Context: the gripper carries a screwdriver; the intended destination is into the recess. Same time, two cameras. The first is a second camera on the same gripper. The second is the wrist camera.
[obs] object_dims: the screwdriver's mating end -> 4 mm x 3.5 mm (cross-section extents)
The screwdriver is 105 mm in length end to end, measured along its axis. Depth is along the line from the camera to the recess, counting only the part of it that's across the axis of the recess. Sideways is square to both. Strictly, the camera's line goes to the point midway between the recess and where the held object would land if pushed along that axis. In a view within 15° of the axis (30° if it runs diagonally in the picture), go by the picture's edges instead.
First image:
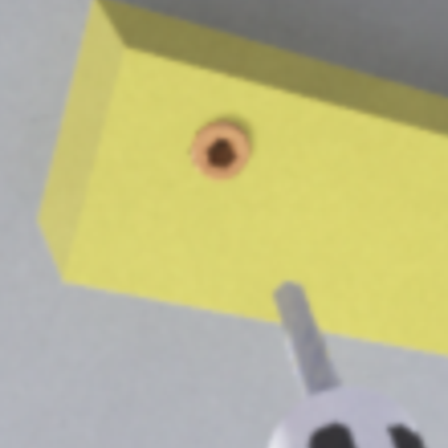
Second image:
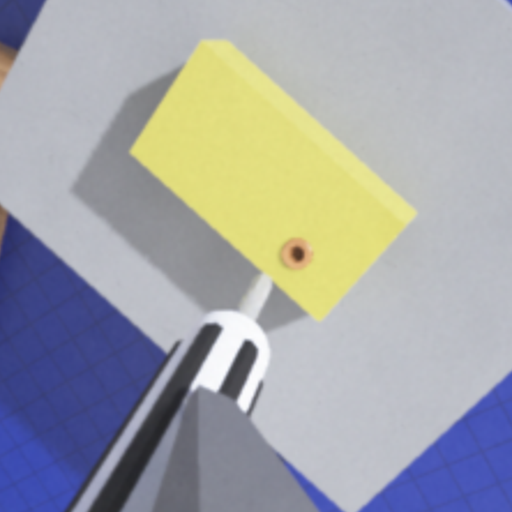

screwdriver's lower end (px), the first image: (289, 295)
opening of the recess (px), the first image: (222, 153)
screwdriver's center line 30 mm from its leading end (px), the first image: (335, 429)
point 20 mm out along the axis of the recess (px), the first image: (267, 226)
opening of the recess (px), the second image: (296, 254)
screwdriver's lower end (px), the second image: (263, 281)
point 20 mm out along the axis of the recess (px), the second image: (272, 273)
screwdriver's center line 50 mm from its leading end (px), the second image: (205, 389)
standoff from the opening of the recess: 33.0 mm
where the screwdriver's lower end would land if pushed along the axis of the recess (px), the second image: (304, 249)
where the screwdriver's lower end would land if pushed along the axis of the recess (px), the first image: (211, 168)
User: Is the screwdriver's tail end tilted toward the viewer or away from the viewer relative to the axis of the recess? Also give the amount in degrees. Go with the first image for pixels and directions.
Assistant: toward, 7 deg
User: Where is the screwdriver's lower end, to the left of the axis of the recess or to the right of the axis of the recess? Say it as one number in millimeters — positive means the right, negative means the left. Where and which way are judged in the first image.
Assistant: -2.1
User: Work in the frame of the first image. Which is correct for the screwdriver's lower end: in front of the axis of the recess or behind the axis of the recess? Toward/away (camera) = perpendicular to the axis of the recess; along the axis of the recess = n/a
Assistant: behind
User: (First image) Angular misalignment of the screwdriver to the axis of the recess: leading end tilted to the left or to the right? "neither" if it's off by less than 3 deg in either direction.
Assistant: right
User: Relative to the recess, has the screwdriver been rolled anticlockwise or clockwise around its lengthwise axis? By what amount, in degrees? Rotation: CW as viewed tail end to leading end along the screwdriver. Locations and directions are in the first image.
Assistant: Can't tell exactly from this view: probably between 10 deg clockwise and 22 deg anticlockwise. I'd look again from closer, or from another side.
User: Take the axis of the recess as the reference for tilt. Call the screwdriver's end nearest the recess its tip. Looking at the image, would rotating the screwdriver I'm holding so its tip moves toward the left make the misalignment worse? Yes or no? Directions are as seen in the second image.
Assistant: Yes
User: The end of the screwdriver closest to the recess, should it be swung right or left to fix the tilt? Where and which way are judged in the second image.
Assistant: It should be swung right.
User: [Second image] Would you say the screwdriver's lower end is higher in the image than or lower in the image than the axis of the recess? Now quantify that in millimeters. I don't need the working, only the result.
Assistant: higher, 1.3 mm
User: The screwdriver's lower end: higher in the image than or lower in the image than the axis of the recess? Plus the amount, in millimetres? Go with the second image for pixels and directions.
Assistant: higher, 1.3 mm
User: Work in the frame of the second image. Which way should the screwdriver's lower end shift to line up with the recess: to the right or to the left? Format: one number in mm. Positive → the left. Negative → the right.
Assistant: 1.9
